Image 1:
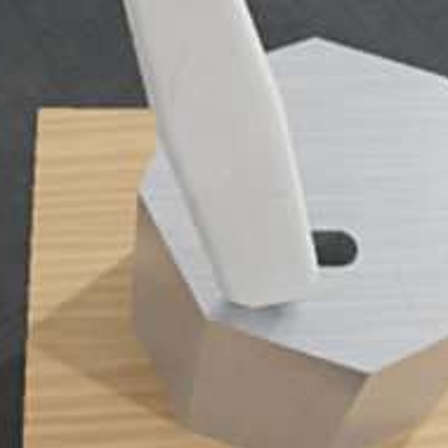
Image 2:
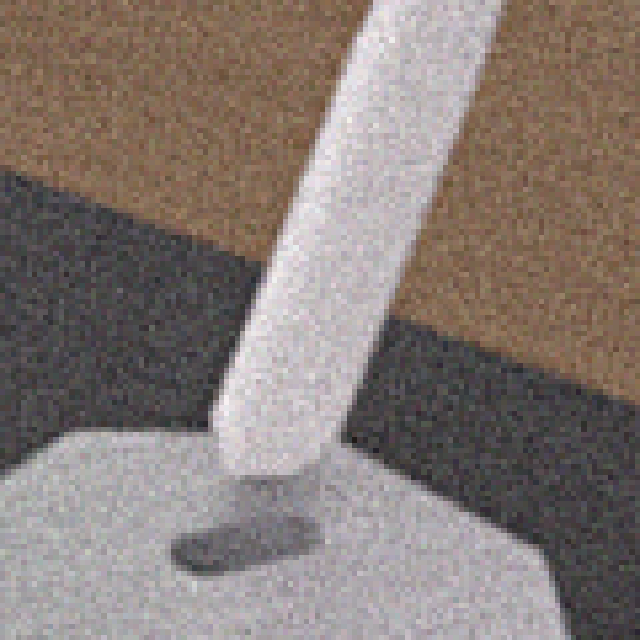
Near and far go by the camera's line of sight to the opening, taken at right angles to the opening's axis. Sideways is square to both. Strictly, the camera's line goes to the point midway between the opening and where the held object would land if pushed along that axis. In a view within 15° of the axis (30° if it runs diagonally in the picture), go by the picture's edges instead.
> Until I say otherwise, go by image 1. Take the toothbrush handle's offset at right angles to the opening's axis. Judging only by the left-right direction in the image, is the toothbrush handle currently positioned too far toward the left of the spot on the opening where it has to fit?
Yes
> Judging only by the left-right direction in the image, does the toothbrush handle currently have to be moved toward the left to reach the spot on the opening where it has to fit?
No
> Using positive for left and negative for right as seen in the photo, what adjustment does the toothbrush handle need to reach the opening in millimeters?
-2.5 mm
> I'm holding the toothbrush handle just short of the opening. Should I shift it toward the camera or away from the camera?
I should shift it away from the camera.
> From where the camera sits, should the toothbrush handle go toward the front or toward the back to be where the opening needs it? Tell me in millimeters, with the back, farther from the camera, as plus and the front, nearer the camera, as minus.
+8.9 mm
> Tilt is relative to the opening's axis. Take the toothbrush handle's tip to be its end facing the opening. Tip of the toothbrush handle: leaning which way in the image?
Right
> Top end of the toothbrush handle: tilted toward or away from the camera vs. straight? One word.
toward
